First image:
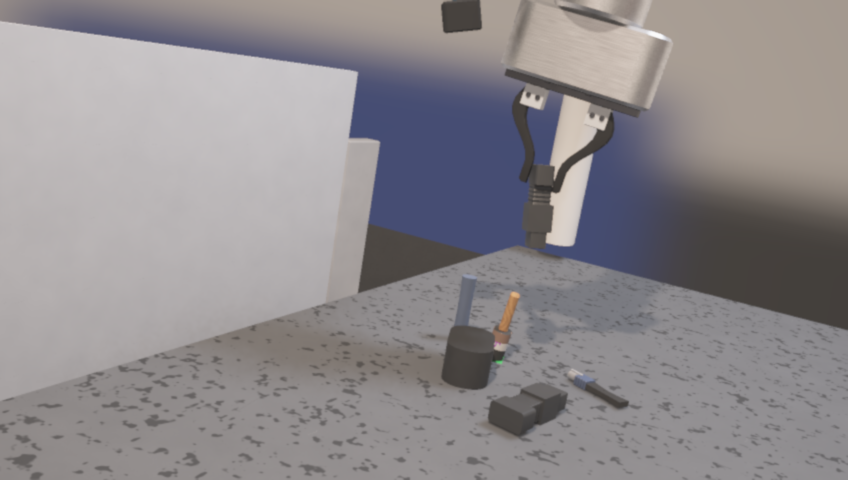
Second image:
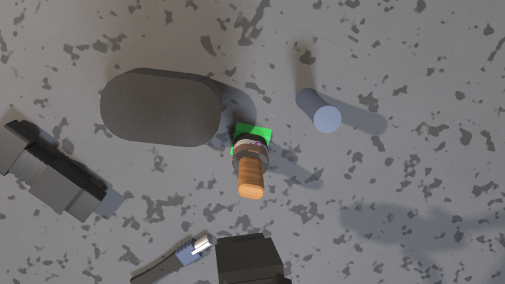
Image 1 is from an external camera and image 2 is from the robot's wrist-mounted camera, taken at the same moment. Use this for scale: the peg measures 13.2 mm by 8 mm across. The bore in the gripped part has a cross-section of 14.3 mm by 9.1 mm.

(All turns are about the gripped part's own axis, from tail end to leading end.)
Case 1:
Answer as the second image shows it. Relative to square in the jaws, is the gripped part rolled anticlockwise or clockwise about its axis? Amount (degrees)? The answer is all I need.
Anticlockwise, 28°
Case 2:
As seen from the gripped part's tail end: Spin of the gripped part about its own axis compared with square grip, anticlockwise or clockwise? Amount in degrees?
Anticlockwise, 28°
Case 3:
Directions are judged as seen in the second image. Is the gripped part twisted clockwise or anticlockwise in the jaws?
Anticlockwise
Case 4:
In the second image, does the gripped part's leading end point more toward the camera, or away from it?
Away
